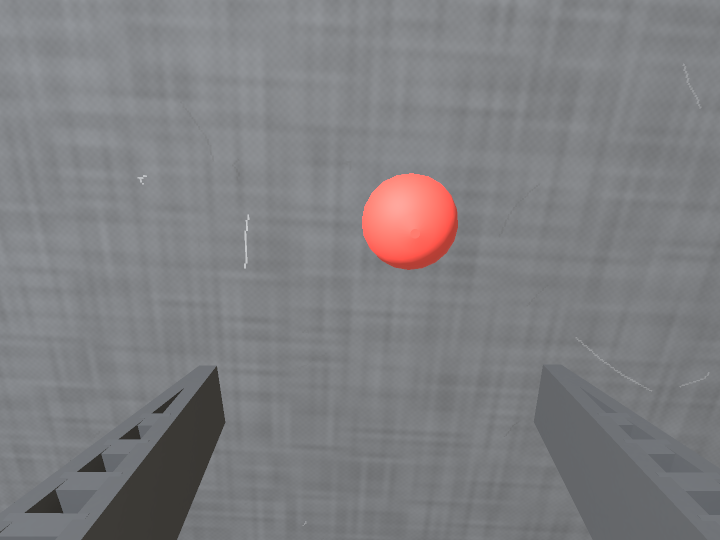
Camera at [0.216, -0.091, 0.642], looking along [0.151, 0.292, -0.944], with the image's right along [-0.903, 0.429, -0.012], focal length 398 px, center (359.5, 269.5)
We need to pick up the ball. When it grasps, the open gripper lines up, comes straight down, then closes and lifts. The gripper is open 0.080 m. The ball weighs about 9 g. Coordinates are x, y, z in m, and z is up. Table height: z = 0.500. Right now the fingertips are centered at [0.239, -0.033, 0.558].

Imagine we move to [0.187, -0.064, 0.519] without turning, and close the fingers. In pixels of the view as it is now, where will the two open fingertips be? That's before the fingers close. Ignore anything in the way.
[358, 175] and [624, 172]

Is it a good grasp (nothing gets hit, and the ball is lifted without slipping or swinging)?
No.
